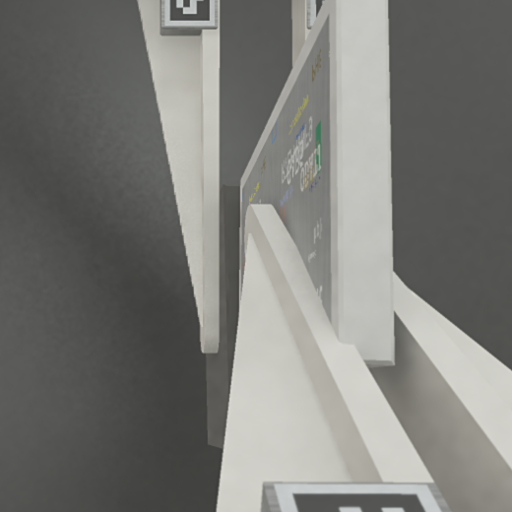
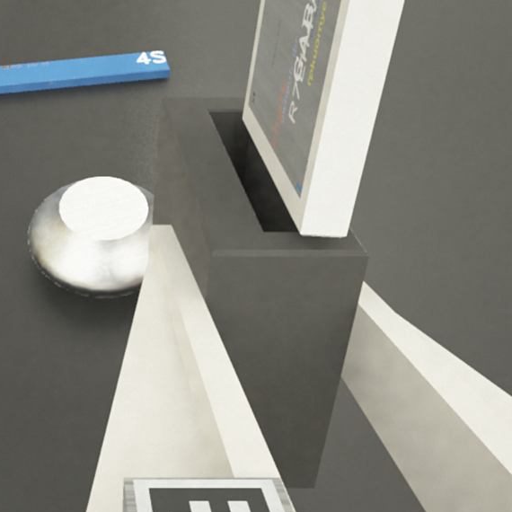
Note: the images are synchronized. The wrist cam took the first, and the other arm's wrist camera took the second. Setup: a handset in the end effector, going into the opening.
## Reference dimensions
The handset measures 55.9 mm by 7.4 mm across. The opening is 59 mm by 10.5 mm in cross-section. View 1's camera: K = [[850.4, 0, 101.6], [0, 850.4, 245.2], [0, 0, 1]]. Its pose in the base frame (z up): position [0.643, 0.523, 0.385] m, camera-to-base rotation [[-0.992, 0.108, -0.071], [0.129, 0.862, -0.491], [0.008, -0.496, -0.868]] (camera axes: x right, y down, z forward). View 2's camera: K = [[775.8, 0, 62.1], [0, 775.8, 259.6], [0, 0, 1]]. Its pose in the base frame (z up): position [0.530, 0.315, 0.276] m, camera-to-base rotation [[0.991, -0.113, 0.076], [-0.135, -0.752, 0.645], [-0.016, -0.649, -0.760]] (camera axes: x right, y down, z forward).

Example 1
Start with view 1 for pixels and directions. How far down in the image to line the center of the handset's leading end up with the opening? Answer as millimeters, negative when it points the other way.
8.7
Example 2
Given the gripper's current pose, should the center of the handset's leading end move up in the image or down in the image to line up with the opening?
down
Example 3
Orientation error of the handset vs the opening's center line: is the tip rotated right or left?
right
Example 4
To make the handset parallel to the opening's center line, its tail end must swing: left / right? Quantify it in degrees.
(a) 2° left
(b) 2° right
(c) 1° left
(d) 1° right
b
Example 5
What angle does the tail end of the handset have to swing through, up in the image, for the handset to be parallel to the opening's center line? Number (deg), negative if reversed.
2
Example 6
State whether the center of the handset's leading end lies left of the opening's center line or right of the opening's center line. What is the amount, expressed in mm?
3.1 mm left
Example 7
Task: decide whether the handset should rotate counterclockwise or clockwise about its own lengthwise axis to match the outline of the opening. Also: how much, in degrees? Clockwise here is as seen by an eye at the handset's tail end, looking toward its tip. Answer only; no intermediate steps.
2° counterclockwise
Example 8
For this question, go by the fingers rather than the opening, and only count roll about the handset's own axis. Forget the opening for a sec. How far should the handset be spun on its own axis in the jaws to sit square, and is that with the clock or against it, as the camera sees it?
2 degrees against the clock
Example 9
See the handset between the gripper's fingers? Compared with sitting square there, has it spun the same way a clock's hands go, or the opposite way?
It has spun the same way as a clock's hands, by 2°.
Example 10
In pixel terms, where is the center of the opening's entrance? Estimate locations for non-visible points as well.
x=263, y=309
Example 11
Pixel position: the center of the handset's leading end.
x=252, y=277
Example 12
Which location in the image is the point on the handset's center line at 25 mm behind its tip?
x=264, y=264
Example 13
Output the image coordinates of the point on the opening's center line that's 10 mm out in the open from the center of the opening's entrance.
x=270, y=304
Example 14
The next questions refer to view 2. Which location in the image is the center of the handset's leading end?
x=285, y=170
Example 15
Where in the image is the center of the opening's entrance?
x=257, y=160
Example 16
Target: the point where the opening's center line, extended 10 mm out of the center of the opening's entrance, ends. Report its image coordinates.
x=264, y=113
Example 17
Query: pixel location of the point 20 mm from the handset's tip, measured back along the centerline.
x=305, y=67
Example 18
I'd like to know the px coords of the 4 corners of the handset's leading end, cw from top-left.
x=245, y=122, x=272, y=123, x=340, y=237, x=302, y=235
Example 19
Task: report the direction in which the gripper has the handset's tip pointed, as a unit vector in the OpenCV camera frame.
[-0.04, 0.87, 0.49]
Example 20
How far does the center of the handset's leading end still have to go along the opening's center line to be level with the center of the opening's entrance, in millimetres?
1.7 mm
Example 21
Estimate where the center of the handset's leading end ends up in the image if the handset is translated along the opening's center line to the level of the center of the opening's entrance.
x=283, y=178
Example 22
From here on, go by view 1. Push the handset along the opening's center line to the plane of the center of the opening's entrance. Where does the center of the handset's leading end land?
x=251, y=278
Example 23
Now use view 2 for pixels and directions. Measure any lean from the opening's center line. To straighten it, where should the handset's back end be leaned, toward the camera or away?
It should be leaned toward the camera.
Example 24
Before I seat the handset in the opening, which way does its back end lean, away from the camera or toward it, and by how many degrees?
Away from the camera, by 2 degrees.
